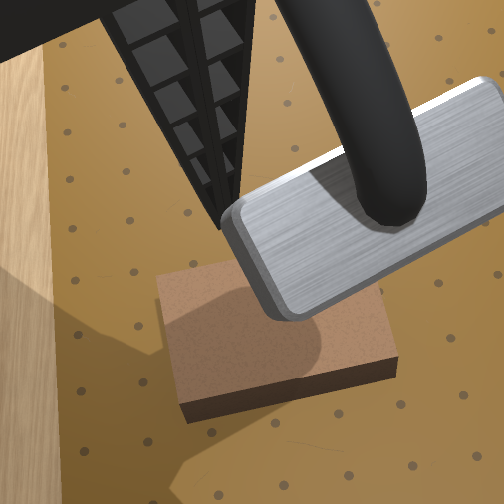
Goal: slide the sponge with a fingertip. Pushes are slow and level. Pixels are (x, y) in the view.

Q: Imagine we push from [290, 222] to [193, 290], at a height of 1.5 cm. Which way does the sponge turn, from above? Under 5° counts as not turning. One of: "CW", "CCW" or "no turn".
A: CCW
